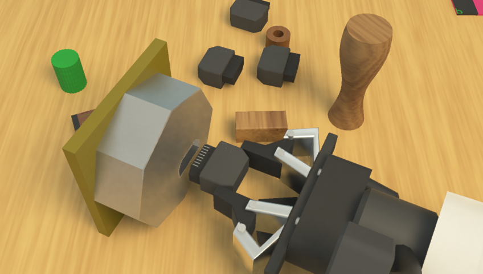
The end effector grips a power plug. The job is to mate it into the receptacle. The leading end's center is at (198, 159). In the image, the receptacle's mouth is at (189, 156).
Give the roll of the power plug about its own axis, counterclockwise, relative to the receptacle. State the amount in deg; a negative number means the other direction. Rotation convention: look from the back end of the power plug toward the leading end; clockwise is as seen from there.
0.0

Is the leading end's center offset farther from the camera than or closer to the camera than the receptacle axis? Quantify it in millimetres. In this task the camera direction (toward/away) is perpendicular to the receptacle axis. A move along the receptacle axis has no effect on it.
0.1 mm closer

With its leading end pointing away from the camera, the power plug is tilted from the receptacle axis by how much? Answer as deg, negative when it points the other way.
0.0

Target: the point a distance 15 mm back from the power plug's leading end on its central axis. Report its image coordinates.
(220, 169)

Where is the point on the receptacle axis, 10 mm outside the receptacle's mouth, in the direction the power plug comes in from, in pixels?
(204, 162)

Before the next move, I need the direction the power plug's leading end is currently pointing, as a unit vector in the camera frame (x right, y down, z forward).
[-0.90, -0.34, 0.25]

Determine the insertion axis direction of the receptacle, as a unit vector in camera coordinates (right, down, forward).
[-0.90, -0.34, 0.25]

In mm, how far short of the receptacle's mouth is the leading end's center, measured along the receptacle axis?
6.1 mm

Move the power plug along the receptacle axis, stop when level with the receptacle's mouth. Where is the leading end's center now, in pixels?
(189, 156)
